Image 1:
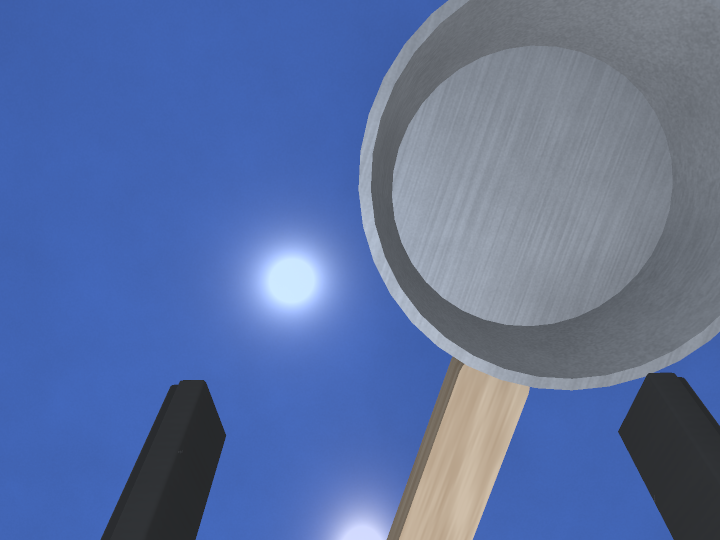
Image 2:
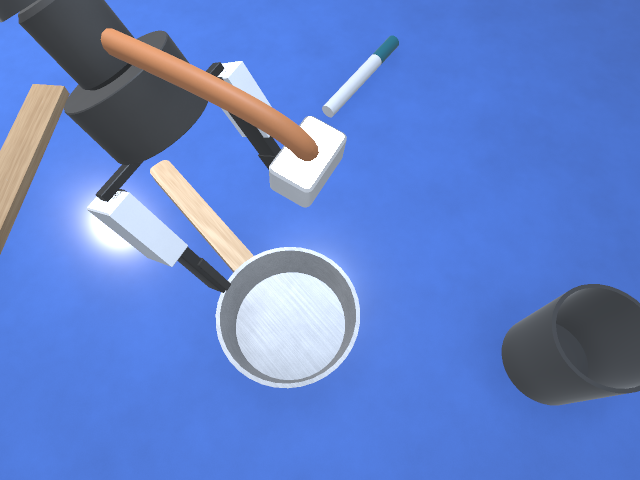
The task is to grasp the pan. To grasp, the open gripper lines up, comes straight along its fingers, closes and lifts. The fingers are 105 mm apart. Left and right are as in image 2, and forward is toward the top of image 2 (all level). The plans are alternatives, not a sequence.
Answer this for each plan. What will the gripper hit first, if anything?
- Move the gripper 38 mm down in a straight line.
The pan
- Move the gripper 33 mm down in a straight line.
The pan
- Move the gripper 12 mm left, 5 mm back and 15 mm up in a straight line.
Nothing
